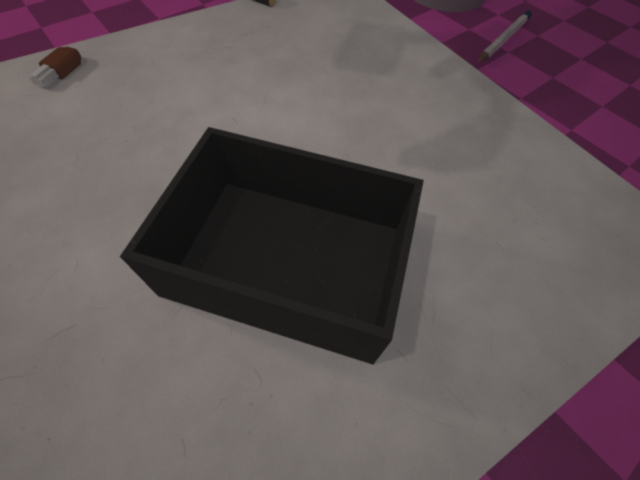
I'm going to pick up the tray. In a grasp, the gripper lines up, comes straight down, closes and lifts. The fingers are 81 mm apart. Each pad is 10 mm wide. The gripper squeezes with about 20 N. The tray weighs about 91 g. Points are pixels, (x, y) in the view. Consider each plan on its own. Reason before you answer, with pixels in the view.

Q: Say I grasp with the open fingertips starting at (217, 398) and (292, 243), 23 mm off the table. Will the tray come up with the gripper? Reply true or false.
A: Way in: clear.
The fingers overlap it by 24 mm from their tips.
Width at the pads: 4 mm
Once gripped, the pads press on it head-on.
Weight: about 91 g
Center of mass: (287, 245), 41 mm horizontally from the middle of where it's gripped
The pads can hold that.
Answer: true

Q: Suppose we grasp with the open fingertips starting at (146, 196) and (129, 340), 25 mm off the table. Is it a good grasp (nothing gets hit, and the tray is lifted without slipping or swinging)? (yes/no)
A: Way in: clear.
The fingers overlap it by 21 mm from their tips.
They meet a corner or a slope.
That's too steep for friction to hold.
Answer: no

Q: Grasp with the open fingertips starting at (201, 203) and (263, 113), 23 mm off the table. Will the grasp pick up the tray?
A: Way in: a finger hits the tray at (181, 174).
Answer: No.

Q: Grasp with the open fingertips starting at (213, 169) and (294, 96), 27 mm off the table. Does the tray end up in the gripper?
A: Way in: a finger hits the tray at (198, 141).
Answer: No.

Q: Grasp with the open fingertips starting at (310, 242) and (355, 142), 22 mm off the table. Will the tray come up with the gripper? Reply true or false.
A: Way in: clear.
The fingers overlap it by 25 mm from their tips.
Width at the pads: 4 mm
Once gripped, the pads press on it head-on.
Weight: about 91 g
Center of mass: (287, 245), 44 mm horizontally from the middle of where it's gripped
The pads can hold that.
Answer: true

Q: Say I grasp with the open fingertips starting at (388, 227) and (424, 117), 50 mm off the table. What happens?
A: Way in: clear.
Between the pads: nothing. They close 3 mm short of it.
Answer: The fingers miss it, and close on air.
